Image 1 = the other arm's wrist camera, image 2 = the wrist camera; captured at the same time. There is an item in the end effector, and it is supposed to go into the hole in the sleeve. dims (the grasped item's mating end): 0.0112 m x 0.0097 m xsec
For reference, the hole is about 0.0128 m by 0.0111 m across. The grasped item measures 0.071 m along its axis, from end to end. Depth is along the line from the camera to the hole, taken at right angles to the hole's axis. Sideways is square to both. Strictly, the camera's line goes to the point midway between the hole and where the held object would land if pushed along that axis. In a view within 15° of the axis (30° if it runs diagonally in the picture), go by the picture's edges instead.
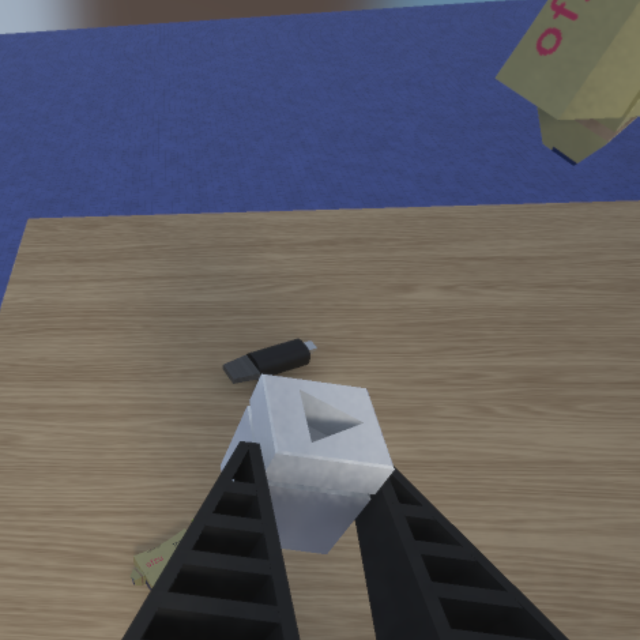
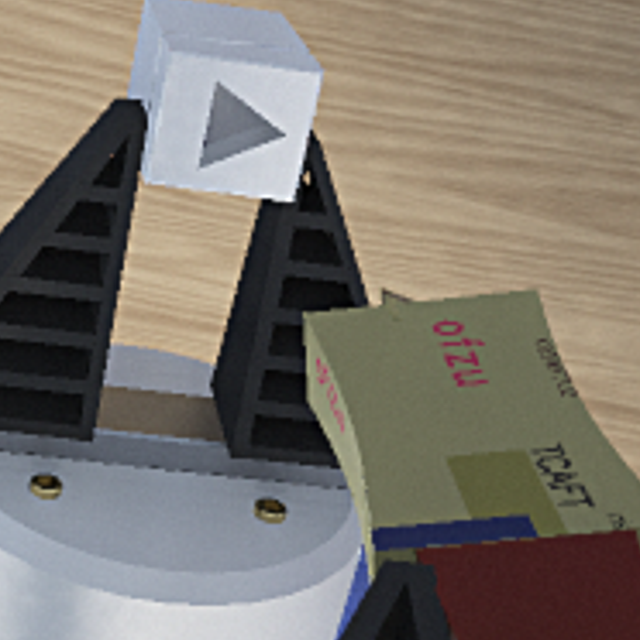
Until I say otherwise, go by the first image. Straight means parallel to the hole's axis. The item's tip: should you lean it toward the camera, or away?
toward
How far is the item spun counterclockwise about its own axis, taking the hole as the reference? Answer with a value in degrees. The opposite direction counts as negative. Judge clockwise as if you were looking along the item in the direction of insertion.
16.2
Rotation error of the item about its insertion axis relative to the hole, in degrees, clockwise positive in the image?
-16.2
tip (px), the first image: (568, 154)
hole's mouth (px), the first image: (324, 417)
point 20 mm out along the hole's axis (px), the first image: (371, 339)
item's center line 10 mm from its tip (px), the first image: (625, 71)
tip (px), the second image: (405, 311)
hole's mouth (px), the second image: (233, 128)
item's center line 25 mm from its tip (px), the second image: (461, 443)
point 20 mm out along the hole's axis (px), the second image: (259, 180)
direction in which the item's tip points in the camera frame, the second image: [0.03, -0.46, 0.89]
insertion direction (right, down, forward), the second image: [-0.03, -0.42, 0.91]
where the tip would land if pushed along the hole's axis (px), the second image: (302, 141)
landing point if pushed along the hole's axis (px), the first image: (376, 426)
